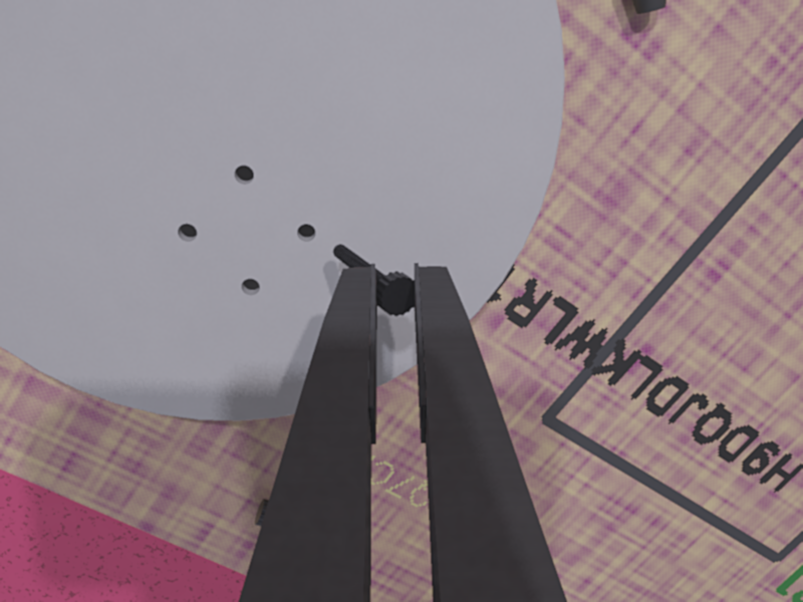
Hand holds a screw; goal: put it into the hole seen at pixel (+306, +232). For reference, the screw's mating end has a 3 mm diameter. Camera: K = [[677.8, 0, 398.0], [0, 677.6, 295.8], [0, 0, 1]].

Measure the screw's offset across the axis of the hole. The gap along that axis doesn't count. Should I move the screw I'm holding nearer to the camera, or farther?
I should move it nearer.
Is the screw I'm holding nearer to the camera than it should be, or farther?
It's farther than it should be.
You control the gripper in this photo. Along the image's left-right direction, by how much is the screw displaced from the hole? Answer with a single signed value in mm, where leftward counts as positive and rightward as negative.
-6.7 mm
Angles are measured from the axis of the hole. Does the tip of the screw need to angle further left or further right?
Further right
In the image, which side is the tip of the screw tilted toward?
Left
